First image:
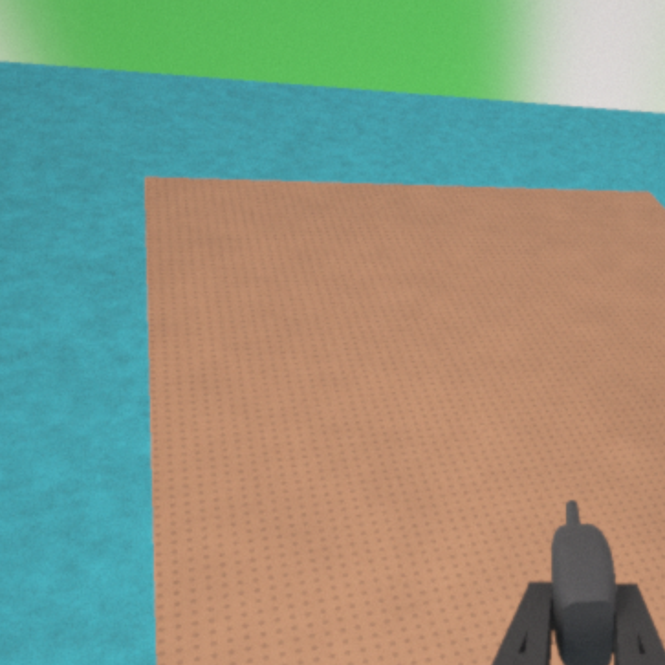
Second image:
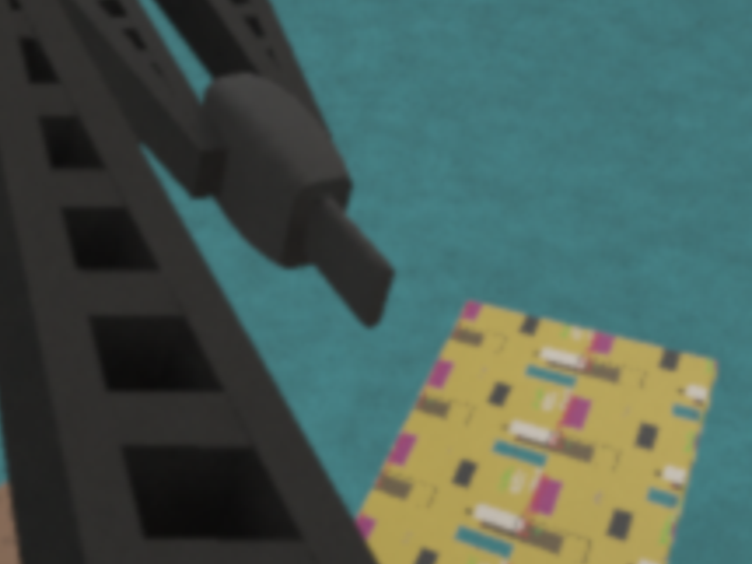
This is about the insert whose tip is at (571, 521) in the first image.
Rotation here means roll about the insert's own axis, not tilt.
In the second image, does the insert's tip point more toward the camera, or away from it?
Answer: toward
